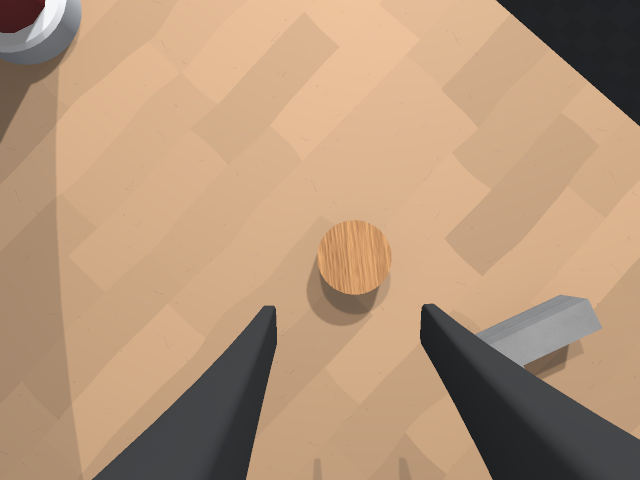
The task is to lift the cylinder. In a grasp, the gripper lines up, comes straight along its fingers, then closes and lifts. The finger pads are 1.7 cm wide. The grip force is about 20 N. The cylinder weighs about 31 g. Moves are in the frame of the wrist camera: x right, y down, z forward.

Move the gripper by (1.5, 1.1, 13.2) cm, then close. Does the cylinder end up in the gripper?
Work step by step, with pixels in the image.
Open fingertips: (318, 295) and (389, 294)
Their height above the table: 1.2 cm
Way in: clear.
The fingers overlap it by 0.8 cm from their tips.
They meet a corner or a slope.
That's too steep for friction to hold.
Answer: No

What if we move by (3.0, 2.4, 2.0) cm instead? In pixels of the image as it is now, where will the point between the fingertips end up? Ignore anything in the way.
(413, 366)

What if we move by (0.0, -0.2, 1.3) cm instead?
(345, 310)
